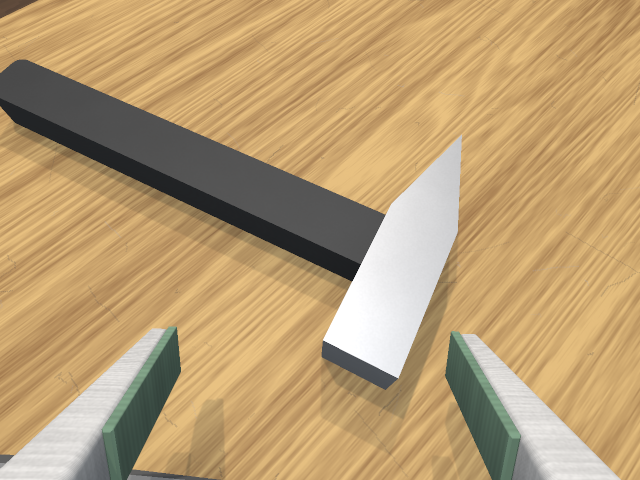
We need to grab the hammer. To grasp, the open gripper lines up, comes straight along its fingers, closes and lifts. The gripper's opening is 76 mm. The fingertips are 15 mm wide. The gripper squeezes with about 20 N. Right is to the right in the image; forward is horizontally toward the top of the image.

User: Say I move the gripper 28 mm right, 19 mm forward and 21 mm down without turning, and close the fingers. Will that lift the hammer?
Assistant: Yes

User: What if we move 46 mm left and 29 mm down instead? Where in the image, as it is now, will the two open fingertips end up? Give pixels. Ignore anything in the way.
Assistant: (68, 367) and (291, 371)
